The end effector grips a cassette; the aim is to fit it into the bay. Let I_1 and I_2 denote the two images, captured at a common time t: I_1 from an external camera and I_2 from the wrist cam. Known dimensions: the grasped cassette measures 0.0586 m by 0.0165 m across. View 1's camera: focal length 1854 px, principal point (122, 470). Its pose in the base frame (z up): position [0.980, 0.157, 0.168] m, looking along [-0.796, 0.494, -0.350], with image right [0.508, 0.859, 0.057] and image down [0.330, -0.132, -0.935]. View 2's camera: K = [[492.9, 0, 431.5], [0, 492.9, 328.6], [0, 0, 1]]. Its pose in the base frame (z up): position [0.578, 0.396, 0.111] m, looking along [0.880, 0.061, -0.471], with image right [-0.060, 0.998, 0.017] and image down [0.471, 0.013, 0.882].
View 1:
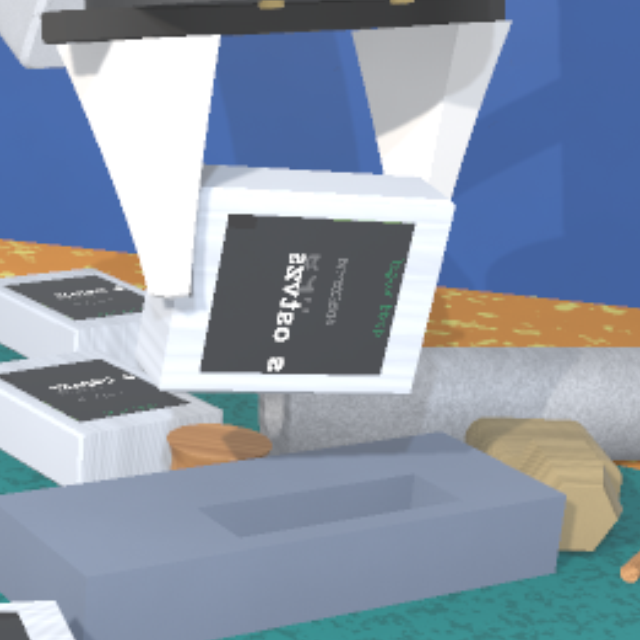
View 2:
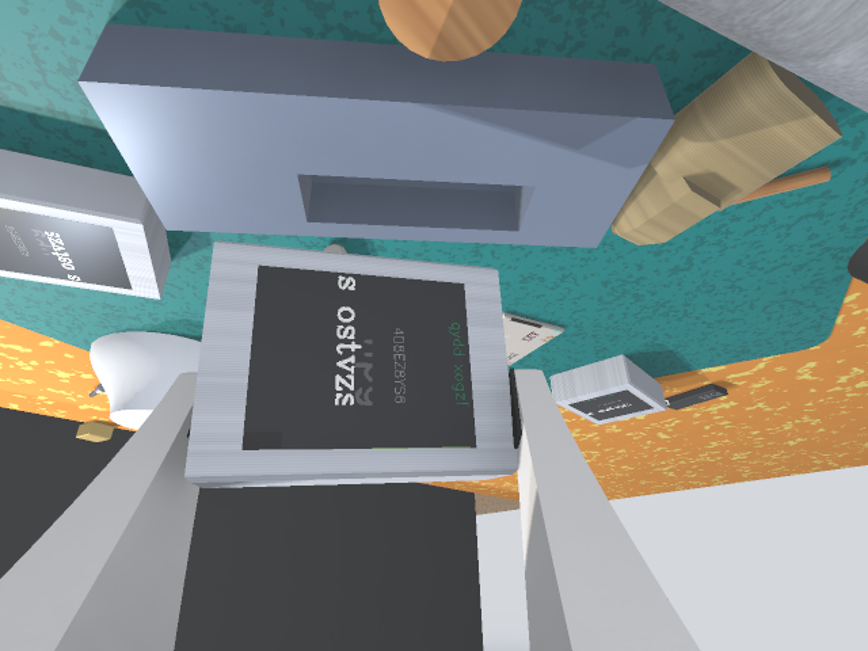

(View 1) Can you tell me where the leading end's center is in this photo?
(272, 379)
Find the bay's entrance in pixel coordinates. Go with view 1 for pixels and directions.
(331, 504)
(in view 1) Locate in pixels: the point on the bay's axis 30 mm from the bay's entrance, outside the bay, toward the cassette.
(345, 374)
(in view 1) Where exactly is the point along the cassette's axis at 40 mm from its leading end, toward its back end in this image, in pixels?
(308, 203)
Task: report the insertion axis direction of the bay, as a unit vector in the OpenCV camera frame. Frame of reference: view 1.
[-0.06, 0.93, 0.35]
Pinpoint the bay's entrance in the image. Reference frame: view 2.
(416, 205)
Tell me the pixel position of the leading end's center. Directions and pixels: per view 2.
(361, 271)
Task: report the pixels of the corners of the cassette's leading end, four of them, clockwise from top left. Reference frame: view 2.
(220, 240), (492, 267), (469, 294), (227, 274)
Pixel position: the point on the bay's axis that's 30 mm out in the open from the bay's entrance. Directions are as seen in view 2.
(417, 301)
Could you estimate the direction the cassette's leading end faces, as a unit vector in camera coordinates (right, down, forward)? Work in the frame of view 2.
[-0.04, -0.94, 0.35]
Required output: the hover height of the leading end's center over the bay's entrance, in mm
28 mm
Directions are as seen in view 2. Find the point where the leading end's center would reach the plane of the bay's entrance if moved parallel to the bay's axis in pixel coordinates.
(366, 179)
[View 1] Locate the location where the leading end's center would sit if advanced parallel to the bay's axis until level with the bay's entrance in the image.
(261, 498)
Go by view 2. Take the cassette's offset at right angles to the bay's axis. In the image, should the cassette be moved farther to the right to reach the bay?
Yes
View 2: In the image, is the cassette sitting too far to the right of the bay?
No
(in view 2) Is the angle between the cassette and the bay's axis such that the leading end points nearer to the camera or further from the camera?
Nearer
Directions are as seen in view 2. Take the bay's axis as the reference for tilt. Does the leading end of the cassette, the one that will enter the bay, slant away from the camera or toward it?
toward
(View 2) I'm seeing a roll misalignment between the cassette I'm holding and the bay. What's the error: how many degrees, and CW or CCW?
11° CW
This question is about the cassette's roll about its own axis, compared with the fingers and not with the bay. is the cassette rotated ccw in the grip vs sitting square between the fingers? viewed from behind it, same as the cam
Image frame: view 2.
no
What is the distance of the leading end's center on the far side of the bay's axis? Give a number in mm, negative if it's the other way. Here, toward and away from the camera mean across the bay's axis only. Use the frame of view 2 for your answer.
-8
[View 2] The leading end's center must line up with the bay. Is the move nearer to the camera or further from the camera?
Further
